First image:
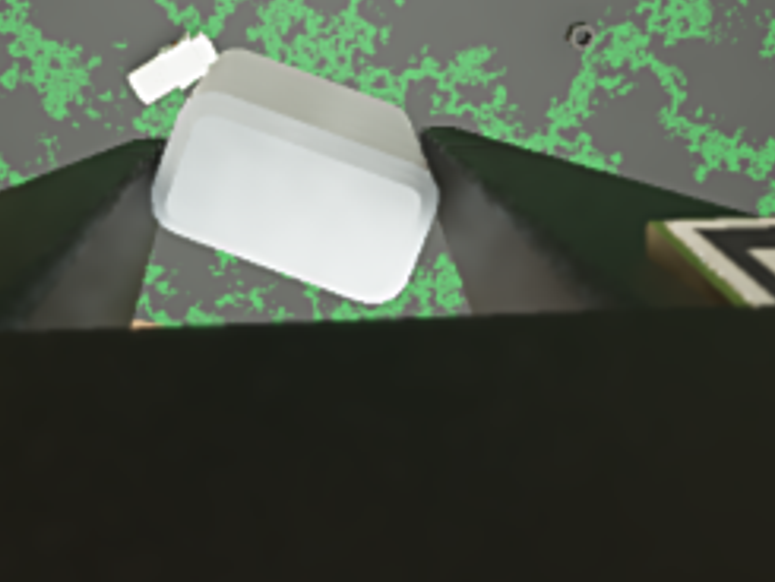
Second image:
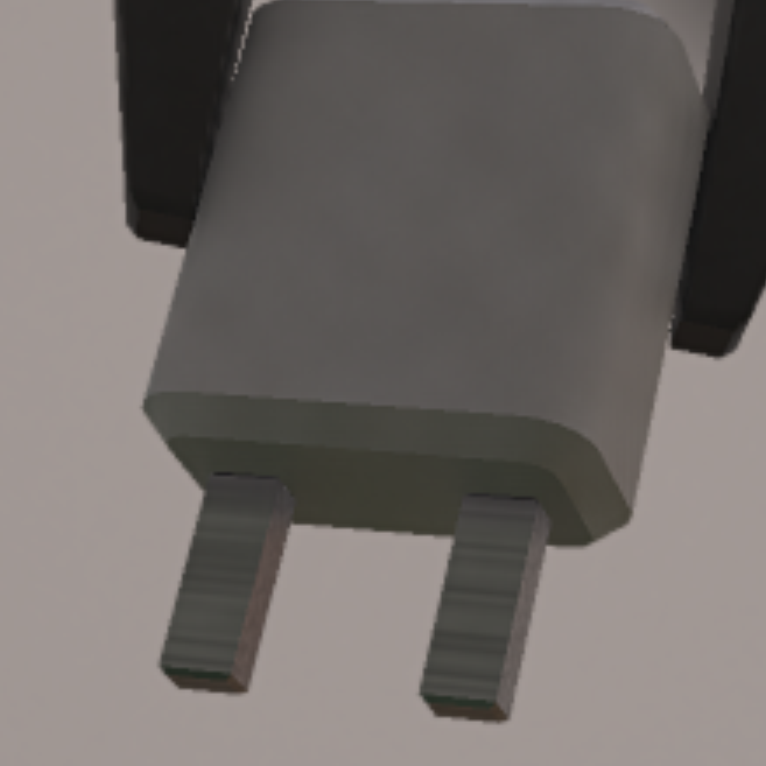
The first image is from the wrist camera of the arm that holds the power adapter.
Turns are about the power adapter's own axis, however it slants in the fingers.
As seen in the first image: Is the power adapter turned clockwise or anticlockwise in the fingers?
Clockwise
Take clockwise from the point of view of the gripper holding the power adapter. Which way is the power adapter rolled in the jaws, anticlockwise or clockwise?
Clockwise
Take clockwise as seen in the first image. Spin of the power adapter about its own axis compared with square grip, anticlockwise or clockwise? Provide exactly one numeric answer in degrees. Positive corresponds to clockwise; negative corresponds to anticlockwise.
23
